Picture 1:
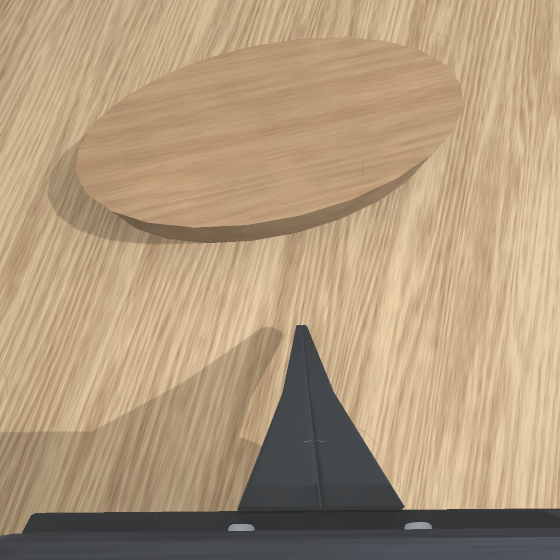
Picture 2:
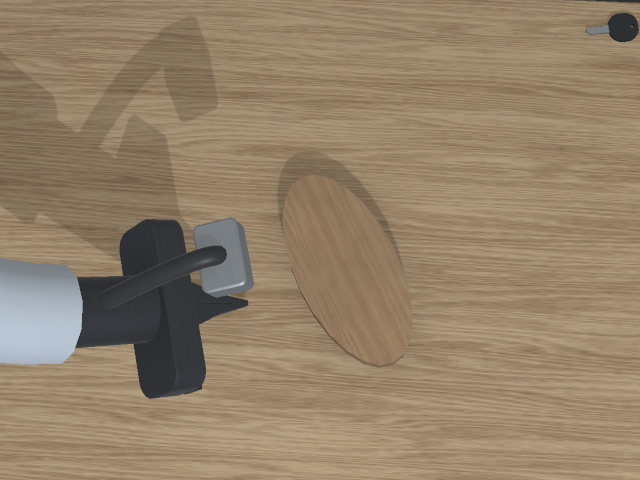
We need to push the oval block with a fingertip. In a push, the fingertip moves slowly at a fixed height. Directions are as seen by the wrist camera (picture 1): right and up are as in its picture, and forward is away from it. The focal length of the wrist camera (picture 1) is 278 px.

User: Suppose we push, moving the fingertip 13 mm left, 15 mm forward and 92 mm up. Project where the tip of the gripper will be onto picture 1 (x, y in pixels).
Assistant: (272, 131)

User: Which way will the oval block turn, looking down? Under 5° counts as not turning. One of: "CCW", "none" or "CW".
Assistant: none
